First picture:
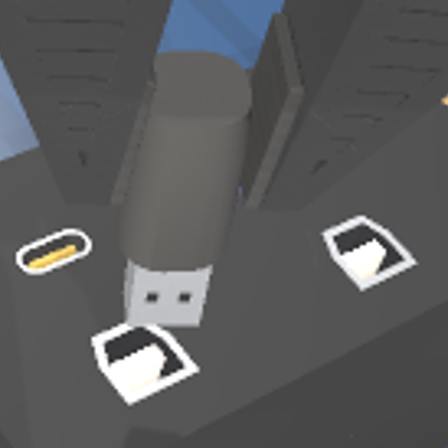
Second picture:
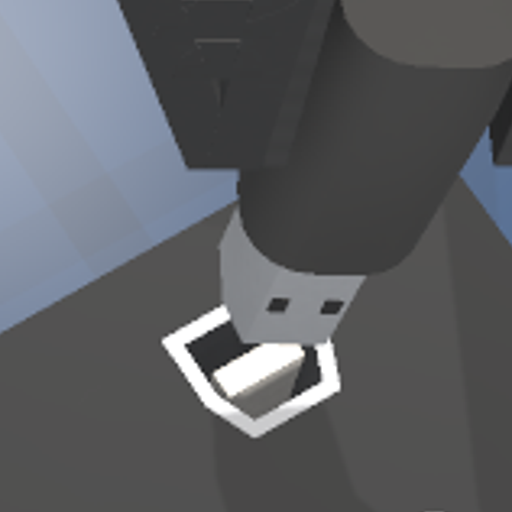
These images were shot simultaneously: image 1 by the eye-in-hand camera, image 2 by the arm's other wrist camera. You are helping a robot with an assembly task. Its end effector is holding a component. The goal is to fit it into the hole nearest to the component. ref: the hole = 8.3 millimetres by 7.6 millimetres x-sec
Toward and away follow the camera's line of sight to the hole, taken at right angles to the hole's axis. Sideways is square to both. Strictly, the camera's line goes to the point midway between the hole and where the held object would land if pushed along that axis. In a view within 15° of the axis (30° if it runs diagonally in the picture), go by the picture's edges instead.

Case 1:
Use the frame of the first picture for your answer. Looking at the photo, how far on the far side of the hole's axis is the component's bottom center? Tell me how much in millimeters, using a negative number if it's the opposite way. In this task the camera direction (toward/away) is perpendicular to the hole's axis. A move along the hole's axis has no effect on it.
0.0
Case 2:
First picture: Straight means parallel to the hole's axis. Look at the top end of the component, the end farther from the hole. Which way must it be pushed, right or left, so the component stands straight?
Right
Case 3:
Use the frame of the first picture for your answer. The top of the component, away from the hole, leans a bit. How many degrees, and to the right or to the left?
5° to the left
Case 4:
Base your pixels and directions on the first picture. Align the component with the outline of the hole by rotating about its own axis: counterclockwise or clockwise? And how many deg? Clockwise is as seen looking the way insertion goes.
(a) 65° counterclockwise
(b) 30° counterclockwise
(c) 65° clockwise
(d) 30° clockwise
b
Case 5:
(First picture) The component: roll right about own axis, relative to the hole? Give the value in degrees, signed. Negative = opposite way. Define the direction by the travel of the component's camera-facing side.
-30
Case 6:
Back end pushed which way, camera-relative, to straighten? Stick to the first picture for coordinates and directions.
Away from the camera.
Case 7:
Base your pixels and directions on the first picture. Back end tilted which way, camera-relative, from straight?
Toward the camera.
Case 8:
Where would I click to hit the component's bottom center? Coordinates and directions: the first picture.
(159, 299)
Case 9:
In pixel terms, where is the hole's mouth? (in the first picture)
(140, 356)
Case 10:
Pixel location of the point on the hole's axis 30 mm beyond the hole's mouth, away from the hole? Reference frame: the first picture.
(198, 182)
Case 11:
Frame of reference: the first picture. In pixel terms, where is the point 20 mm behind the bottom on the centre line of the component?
(178, 186)
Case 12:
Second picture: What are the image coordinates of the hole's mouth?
(260, 359)
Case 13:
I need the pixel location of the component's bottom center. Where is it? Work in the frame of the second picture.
(279, 297)
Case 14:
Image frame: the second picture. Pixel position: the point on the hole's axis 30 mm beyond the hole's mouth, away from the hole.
(320, 164)
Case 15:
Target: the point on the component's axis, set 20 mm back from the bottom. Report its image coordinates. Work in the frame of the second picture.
(362, 137)
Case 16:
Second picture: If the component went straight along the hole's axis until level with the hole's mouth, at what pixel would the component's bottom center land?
(260, 359)
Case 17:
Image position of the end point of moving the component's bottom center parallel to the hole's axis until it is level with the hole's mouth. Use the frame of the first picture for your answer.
(140, 356)
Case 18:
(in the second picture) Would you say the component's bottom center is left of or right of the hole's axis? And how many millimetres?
0.0 mm
